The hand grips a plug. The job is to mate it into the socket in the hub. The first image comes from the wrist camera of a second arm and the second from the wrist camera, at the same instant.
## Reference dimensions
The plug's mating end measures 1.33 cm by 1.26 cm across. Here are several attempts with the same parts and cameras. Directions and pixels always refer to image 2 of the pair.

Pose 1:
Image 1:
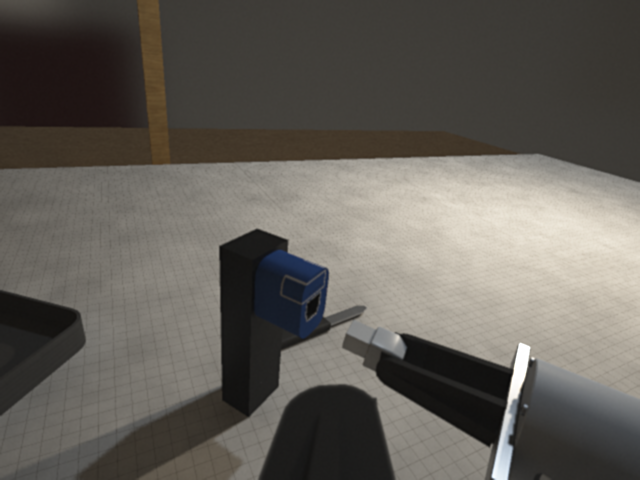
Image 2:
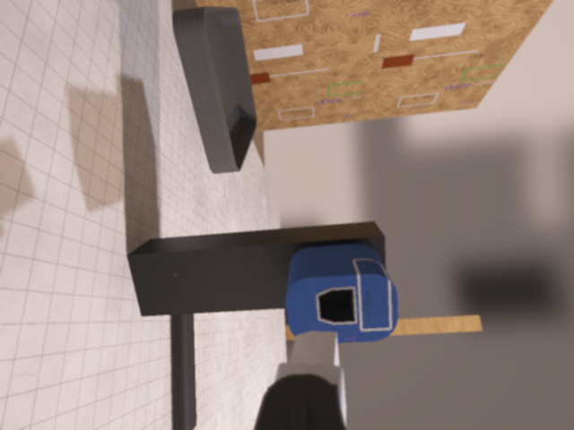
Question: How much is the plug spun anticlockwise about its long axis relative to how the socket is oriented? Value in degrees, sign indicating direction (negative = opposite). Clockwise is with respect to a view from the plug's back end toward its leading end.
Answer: 0.0
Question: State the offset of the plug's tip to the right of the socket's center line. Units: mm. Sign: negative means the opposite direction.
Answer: -7.7
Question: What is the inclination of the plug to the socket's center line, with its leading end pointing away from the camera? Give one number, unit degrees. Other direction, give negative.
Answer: -8.5
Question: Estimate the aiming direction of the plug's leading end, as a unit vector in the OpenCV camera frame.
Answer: [0.18, -0.40, 0.90]

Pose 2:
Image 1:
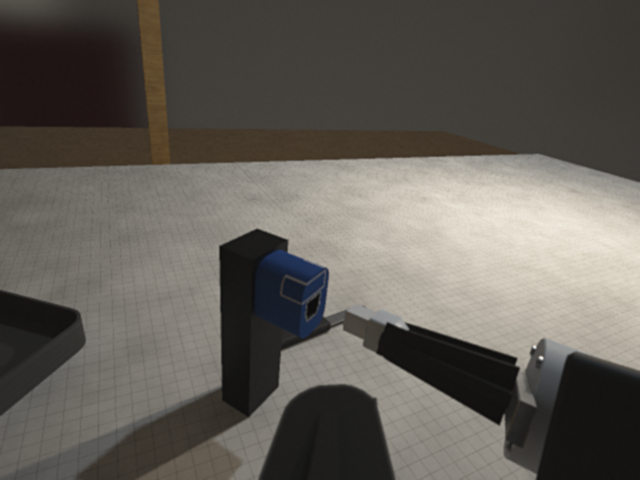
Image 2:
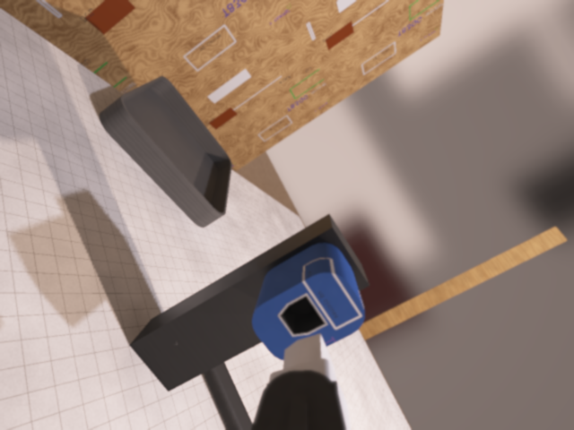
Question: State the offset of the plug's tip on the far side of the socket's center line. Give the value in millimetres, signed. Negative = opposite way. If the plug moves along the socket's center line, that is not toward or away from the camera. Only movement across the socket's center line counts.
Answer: -0.5
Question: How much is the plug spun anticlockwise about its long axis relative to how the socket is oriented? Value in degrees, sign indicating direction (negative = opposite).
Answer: -11.4
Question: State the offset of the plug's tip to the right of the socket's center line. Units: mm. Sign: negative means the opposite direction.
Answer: 3.0
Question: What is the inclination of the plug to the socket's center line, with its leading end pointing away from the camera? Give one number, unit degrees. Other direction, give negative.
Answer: 0.0
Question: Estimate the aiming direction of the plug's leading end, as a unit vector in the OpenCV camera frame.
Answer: [0.07, -0.25, 0.96]
